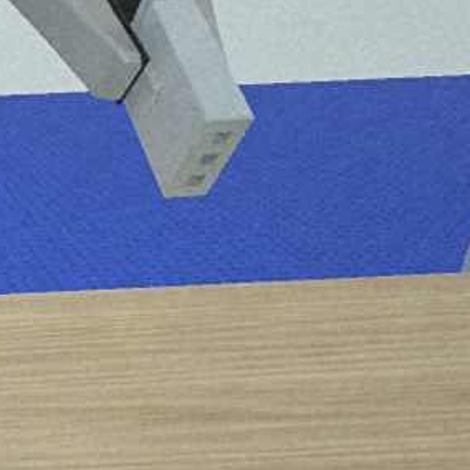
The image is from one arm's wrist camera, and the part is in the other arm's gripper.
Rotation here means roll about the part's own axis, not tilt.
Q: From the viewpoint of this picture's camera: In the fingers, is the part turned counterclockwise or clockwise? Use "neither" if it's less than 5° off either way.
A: counterclockwise
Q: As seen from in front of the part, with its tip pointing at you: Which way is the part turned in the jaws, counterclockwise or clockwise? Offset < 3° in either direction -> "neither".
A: counterclockwise
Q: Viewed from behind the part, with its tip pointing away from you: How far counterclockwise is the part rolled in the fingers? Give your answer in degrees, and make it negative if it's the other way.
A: -14
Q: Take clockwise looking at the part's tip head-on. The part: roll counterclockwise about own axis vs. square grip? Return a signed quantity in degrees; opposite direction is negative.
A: 14
